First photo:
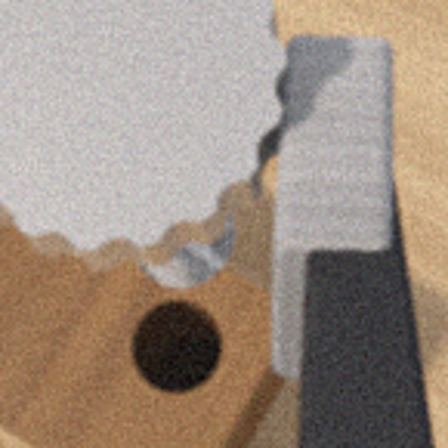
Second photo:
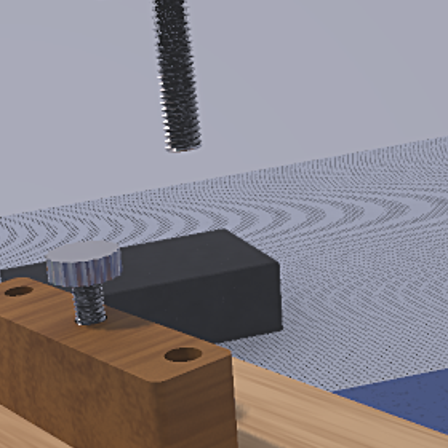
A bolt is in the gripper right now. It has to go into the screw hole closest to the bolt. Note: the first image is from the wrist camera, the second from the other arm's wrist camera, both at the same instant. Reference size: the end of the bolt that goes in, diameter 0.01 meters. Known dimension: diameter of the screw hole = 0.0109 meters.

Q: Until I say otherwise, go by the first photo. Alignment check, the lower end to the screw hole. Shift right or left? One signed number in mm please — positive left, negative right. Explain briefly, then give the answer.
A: Lower end at [183, 235], screw hole at [176, 346]
Gap along the axis ≈ 58.9 mm
Pushed straight in, it lands at [214, 322]
Its miss has a component of 37.0 px right
Scale that way ≈ 8.38 px/mm
Offset = 37.0 / 8.38 = 4.4 mm
So: 4.4
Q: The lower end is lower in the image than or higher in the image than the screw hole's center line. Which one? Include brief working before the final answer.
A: Lower end at [183, 235], screw hole at [176, 346]
Gap along the axis ≈ 58.9 mm
Pushed straight in, it lands at [214, 322]
Its miss has a component of 23.4 px toward the top of the picture
Scale that way ≈ 8.67 px/mm
Offset = 23.4 / 8.67 = 2.7 mm
So: Higher
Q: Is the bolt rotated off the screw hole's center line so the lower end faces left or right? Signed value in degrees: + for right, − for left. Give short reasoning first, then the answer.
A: Lower end at [183, 235]
50 mm back along its center line: [124, 103]
If it were straight, that would be at [139, 112]
The difference has a component of 15.0 px left
At about 13.94 px/mm, that's 15.0 / 13.94 = 1.1 mm
Its top leans asin(1.1 / 50) = 1° that way, so its lower end points right
So: 1
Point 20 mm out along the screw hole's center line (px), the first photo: [165, 323]
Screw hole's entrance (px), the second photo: [183, 354]
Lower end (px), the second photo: [183, 148]
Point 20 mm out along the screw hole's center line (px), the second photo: [177, 289]
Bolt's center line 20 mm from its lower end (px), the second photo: [176, 72]
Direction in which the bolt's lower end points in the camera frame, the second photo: [0.16, 0.93, 0.33]
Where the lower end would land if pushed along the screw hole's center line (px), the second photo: [201, 351]
